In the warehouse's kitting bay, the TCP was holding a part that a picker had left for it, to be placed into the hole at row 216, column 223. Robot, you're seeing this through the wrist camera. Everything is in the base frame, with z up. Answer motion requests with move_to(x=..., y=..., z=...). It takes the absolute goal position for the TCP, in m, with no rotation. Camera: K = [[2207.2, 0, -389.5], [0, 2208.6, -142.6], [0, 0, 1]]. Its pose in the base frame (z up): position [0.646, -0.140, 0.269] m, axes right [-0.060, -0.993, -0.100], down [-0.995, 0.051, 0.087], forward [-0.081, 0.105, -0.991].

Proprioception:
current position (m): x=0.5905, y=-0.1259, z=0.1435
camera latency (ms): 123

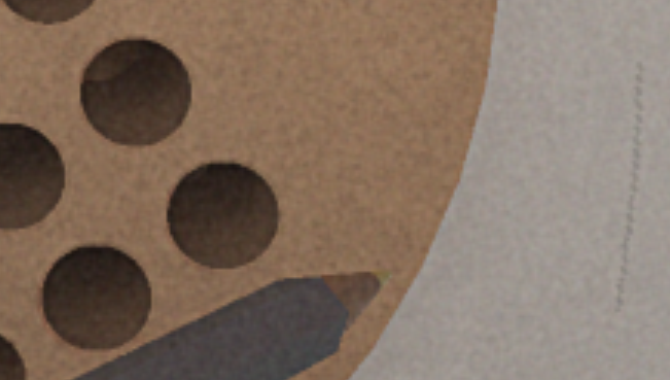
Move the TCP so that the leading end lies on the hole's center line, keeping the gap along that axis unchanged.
move_to(x=0.5885, y=-0.1167, z=0.1435)
